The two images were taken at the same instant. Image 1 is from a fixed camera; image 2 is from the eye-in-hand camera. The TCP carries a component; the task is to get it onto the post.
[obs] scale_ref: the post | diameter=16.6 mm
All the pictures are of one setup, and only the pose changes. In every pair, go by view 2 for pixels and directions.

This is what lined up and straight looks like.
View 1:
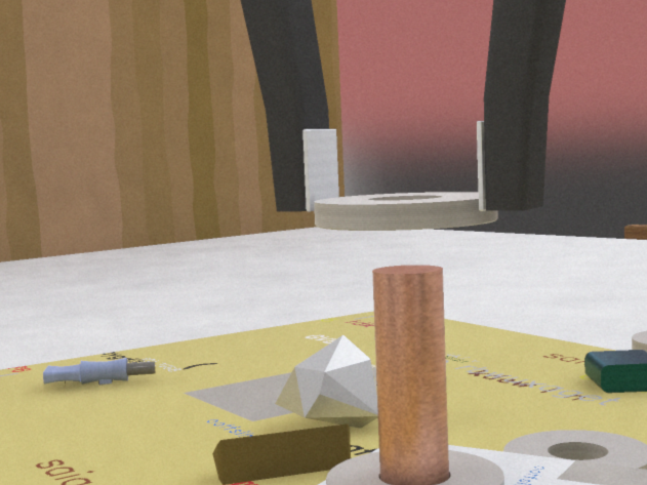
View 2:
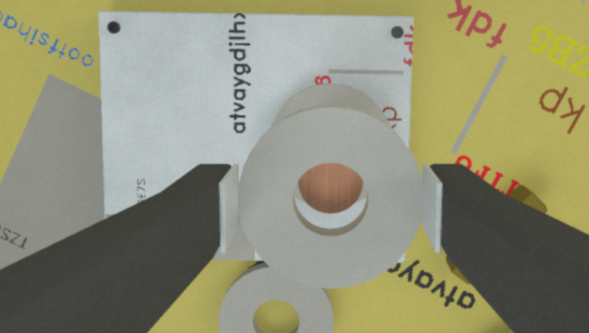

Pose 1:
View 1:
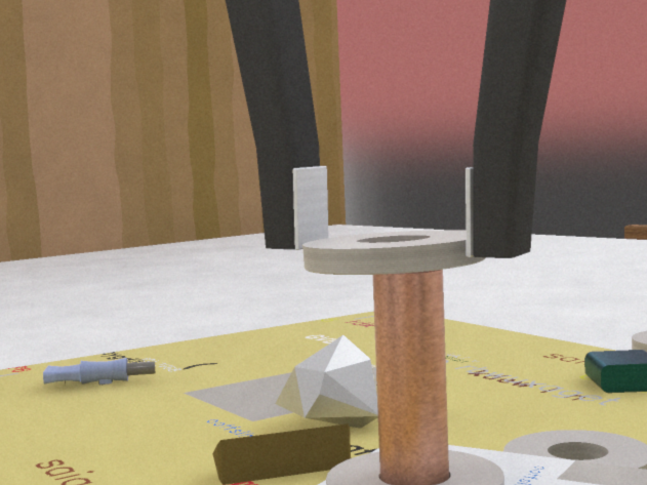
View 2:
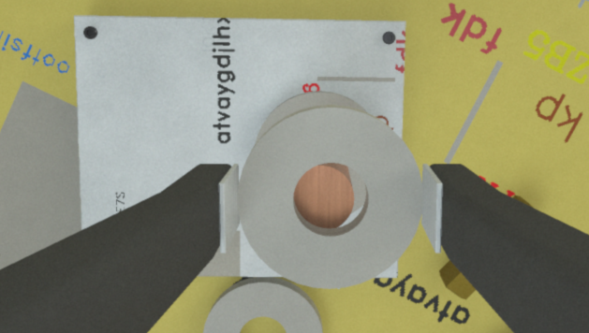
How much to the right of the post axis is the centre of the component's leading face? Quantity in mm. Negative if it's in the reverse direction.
+2.4
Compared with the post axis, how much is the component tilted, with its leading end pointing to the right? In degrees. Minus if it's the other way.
-1.6
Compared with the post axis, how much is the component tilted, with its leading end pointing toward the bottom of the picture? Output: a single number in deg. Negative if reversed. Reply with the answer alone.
0.0
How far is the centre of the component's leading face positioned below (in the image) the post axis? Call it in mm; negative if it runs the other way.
-1.8
